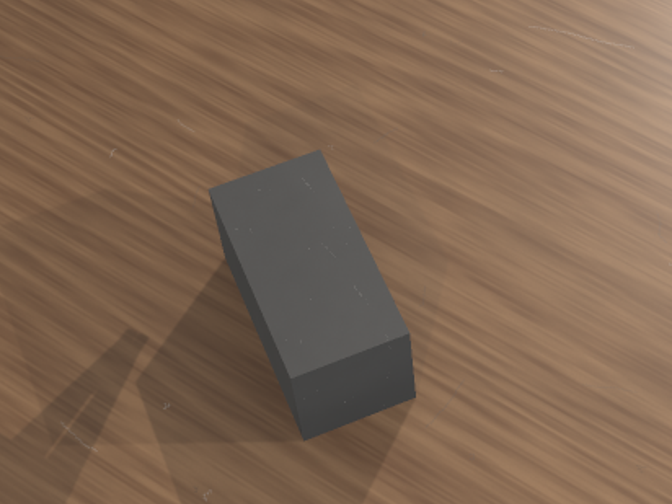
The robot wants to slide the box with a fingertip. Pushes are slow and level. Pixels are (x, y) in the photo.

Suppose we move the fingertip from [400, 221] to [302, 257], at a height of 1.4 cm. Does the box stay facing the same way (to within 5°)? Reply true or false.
false
